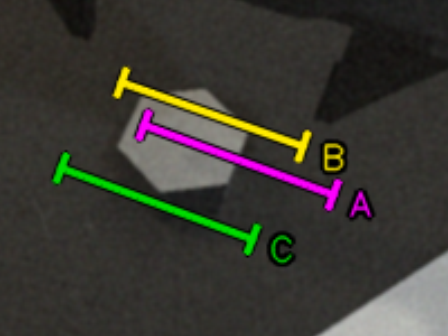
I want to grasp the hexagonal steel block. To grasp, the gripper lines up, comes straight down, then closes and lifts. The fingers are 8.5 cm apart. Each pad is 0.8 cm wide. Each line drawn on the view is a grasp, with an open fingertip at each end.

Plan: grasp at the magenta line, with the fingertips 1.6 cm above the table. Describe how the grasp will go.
A finger hits the hexagonal steel block on the way in.
